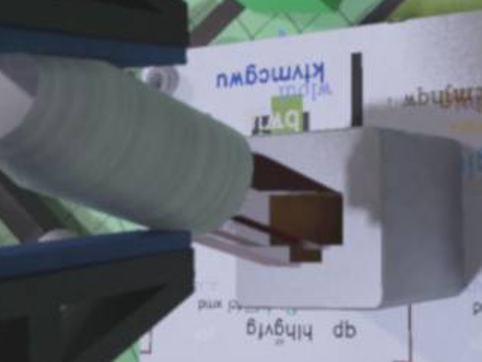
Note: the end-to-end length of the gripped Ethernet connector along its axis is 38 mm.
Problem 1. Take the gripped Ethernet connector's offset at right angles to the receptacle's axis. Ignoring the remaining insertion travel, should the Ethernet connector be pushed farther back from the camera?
Yes.
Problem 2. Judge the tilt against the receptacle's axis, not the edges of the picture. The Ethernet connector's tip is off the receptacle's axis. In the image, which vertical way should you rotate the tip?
Up
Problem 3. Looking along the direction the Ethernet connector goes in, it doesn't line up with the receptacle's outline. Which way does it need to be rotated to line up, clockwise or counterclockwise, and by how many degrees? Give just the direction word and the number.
counterclockwise 3
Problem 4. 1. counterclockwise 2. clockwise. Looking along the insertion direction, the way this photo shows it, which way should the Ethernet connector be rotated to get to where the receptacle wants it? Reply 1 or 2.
1
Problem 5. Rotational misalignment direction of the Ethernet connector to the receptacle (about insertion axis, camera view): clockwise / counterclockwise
clockwise
